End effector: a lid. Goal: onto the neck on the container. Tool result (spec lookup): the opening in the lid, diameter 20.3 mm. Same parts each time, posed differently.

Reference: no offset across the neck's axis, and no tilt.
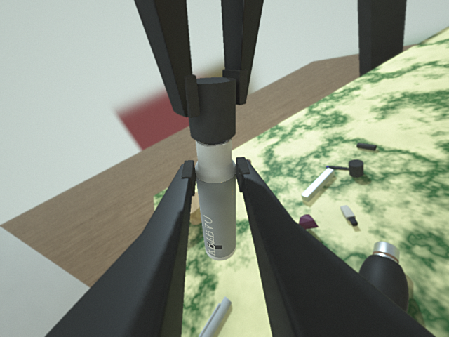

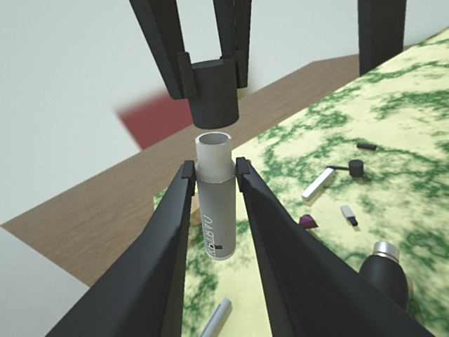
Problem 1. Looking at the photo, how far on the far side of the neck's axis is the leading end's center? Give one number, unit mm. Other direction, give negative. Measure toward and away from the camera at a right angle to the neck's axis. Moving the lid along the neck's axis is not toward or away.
1
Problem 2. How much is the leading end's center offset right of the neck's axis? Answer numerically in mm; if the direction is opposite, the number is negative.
2
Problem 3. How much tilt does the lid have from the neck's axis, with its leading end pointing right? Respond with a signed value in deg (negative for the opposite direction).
6
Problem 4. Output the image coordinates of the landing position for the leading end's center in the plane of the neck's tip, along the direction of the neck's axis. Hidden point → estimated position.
[217, 137]
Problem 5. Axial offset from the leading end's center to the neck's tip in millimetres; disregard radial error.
10 mm

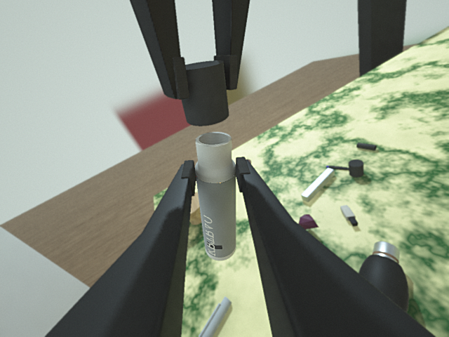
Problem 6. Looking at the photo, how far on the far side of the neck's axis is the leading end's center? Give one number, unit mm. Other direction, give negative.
9
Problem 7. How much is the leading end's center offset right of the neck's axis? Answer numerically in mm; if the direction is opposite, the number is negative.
-2
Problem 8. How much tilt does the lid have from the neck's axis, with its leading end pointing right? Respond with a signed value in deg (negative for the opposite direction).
5
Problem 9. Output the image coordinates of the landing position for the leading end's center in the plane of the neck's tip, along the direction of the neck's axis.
[209, 132]
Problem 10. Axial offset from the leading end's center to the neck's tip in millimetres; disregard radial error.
9 mm

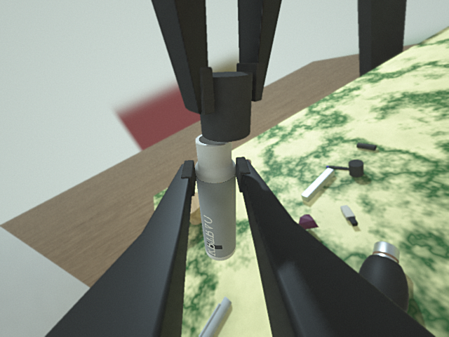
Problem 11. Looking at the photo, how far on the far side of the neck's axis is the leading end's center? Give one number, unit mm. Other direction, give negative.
-6
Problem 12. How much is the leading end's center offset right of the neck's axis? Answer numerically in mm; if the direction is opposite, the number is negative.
6
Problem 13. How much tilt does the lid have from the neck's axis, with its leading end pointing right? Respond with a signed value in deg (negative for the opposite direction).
0
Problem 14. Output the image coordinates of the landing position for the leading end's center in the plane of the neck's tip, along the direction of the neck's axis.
[226, 142]
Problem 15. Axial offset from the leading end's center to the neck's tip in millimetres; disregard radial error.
5 mm
